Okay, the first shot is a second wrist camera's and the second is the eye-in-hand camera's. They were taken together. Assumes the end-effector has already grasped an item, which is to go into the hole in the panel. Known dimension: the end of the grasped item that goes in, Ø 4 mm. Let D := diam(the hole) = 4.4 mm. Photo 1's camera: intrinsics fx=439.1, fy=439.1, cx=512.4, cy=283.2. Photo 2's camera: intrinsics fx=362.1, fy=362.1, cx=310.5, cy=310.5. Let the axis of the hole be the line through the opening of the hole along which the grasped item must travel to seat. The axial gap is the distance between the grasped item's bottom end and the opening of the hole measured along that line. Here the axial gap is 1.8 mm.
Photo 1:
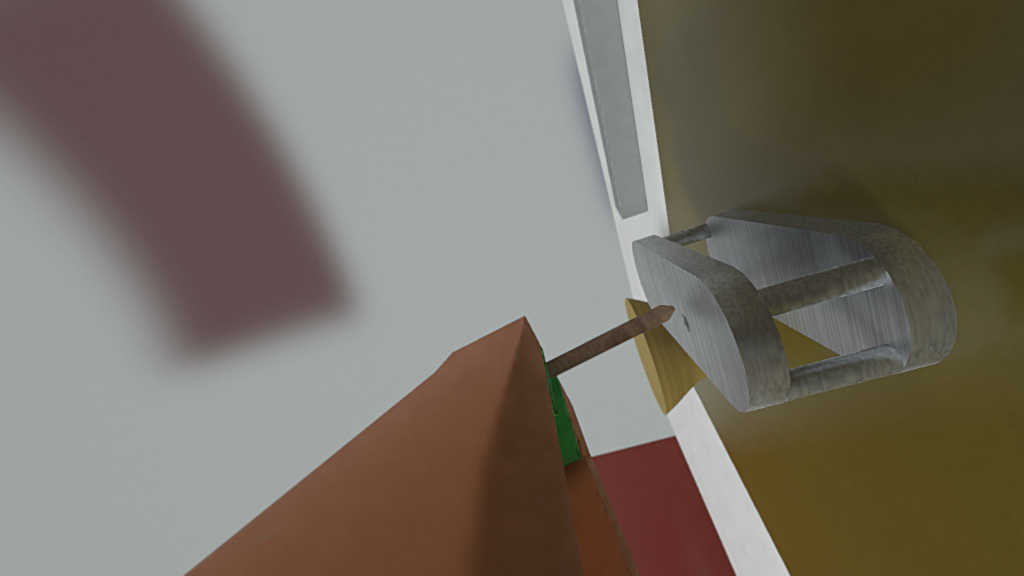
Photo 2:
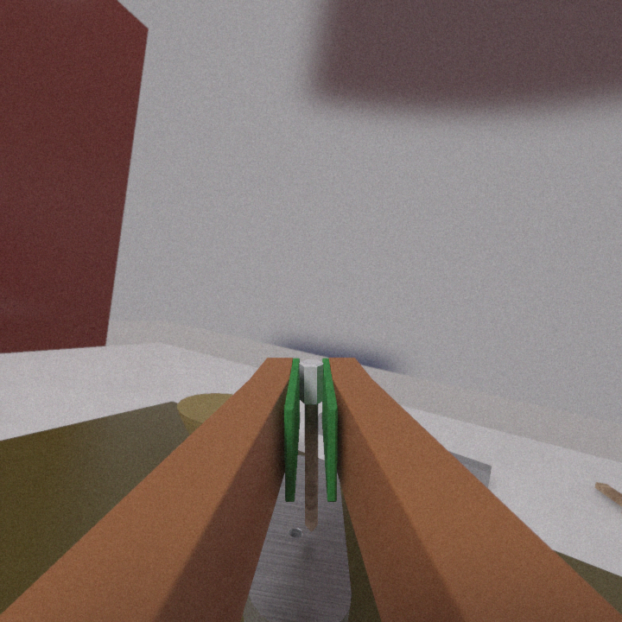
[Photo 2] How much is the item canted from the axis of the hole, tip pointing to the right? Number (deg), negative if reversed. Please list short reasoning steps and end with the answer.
Tip at (311, 530)
50 mm back along its center line: (311, 373)
If it were straight, that would be at (337, 371)
The difference has a component of 24.8 px to the left
At about 3.39 px/mm, that's 24.8 / 3.39 = 7.3 mm
Its tail end leans asin(7.3 / 50) = 8° that way, so its tip points to the right
Answer: 8

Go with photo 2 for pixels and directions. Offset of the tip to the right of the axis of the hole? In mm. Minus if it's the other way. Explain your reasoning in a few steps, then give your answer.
Tip at (311, 530), hole at (295, 532)
Gap along the axis ≈ 1.8 mm
Pushed straight in, it lands at (310, 535)
Its miss has a component of 15.1 px to the right
Scale that way ≈ 3.25 px/mm
Offset = 15.1 / 3.25 = 4.6 mm
Answer: 4.6

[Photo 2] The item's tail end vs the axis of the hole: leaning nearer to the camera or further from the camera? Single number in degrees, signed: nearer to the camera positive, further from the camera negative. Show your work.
If it were straight, the item would be seen about 57° from end-on
It's seen about 51° from end-on
Its tail end leans 57 - 51 = 6° nearer to the camera, so its tip points further from the camera
Answer: 6
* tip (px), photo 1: (674, 307)
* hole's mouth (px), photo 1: (686, 323)
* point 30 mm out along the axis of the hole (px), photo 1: (564, 358)
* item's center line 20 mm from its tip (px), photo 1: (597, 346)
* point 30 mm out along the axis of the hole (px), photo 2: (310, 438)
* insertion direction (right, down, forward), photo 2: [-0.16, 0.99, 0.04]
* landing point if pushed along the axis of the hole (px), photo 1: (681, 305)
